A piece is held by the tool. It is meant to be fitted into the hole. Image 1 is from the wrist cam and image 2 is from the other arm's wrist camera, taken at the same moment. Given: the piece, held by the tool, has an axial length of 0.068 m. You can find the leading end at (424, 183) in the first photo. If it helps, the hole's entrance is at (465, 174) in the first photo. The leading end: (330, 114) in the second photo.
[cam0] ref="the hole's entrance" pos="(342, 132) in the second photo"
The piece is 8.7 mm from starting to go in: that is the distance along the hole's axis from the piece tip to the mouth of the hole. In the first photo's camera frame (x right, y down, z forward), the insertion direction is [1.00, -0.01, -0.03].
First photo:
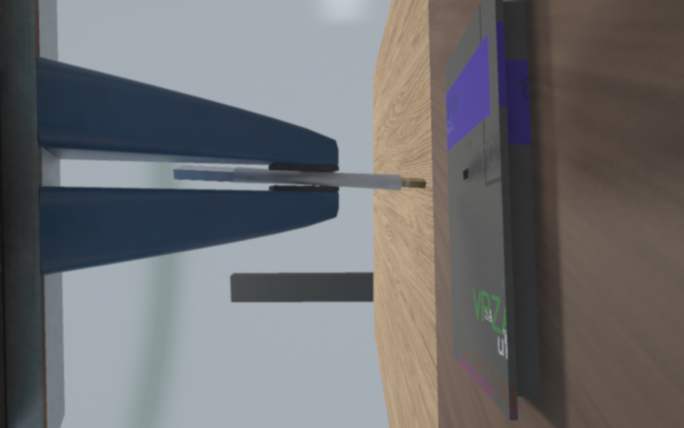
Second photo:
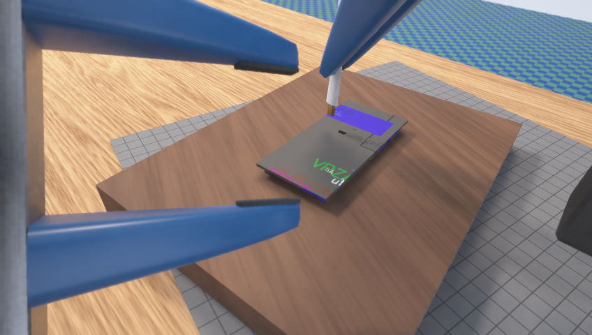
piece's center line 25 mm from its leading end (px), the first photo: (333, 179)
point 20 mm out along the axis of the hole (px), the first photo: (385, 175)
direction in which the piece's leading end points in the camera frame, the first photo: [1.00, 0.05, -0.03]
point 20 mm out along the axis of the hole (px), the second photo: (345, 99)
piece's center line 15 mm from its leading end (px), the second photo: (333, 88)
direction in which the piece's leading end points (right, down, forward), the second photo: [-0.06, 0.81, 0.58]
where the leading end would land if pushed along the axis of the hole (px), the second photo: (329, 128)
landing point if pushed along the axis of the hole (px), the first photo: (457, 183)

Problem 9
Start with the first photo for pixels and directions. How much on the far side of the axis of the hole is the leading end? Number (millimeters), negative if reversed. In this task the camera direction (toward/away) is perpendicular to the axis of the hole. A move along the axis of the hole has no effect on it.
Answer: +7.4

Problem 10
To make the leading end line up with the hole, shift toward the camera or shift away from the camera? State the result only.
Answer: toward

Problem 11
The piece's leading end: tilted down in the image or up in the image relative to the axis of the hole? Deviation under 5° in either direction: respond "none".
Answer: none

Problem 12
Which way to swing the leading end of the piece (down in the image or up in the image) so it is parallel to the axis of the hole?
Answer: up

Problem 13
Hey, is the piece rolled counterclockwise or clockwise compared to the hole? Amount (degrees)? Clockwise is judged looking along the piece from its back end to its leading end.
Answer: Hard to tell from this view: somewhere between 32° clockwise and 3° clockwise. A closer look or another angle would help.

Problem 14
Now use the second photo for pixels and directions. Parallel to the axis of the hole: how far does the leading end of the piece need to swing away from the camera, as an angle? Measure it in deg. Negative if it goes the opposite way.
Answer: +3

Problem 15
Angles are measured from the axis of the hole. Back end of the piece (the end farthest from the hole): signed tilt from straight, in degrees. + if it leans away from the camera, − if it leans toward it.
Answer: 3°
